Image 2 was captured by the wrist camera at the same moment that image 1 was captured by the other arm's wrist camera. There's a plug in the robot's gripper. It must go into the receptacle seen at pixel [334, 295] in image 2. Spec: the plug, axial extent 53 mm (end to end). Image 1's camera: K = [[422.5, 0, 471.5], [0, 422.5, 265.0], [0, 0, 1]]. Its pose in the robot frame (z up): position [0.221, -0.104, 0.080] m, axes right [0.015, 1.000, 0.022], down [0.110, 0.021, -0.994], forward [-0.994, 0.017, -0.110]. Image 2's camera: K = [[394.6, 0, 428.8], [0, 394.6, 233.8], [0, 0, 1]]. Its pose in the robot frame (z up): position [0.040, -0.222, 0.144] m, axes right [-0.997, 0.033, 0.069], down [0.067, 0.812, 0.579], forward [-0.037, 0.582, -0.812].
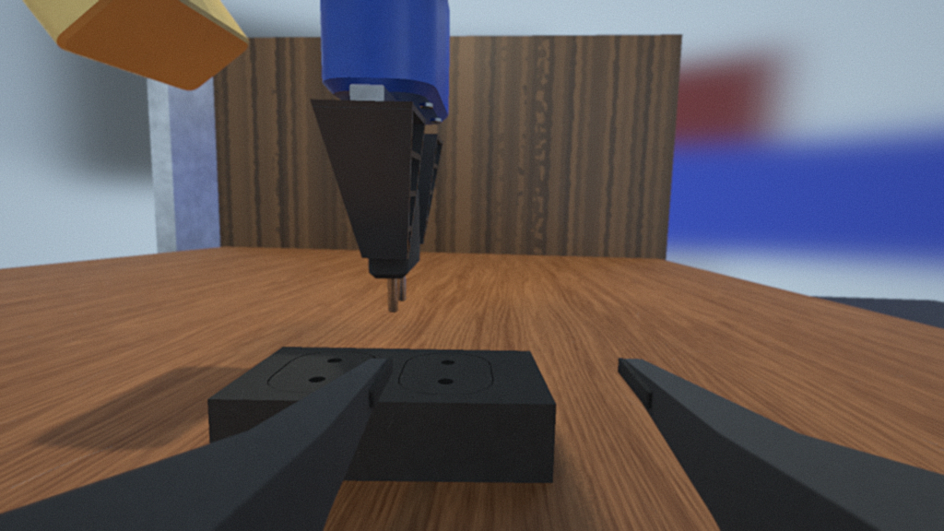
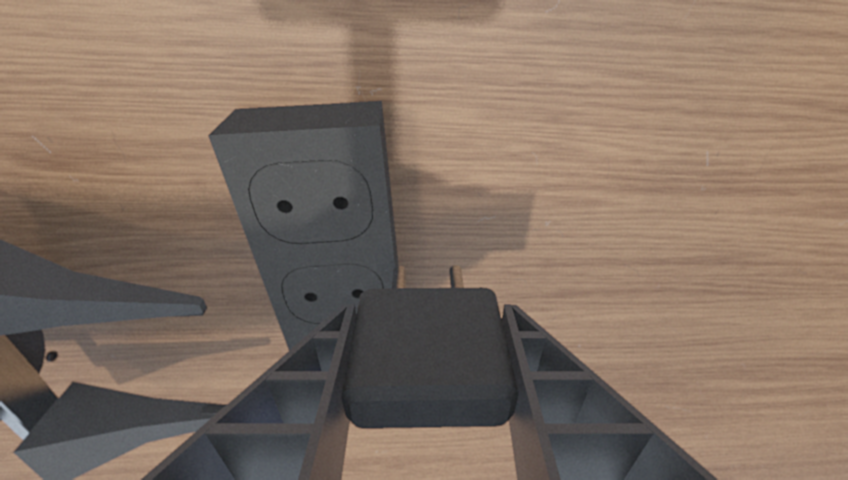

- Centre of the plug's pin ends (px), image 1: (397, 305)
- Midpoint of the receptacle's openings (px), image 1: (447, 371)
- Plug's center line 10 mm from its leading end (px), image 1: (397, 283)
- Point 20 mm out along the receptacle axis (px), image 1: (447, 316)
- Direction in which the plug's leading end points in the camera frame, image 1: [0.00, 0.99, 0.16]
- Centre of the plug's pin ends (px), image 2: (427, 269)
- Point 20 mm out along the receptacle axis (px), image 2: (327, 334)
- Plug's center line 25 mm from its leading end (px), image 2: (428, 324)
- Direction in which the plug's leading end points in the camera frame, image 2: [-0.02, -0.57, 0.82]
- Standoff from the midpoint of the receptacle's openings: 15.6 mm
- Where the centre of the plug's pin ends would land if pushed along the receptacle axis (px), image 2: (424, 242)
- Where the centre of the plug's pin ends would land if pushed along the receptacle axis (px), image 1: (397, 340)

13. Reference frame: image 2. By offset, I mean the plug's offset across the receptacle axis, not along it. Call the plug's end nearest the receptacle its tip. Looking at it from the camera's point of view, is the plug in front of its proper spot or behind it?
front

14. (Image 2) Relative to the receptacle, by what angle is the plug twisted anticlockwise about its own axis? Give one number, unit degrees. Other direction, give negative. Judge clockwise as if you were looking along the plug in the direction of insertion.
-1.9

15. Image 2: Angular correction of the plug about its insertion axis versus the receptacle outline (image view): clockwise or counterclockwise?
counterclockwise

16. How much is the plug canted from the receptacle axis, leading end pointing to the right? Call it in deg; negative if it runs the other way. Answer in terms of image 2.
+3.1

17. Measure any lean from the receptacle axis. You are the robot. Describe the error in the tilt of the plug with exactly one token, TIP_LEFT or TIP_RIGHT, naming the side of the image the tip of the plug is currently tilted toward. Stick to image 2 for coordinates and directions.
TIP_RIGHT

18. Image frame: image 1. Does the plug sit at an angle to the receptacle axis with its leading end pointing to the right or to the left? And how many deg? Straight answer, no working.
1.3° right

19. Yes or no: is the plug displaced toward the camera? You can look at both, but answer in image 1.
No

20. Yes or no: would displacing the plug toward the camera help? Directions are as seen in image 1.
Yes

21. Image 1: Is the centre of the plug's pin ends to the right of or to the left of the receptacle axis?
Left
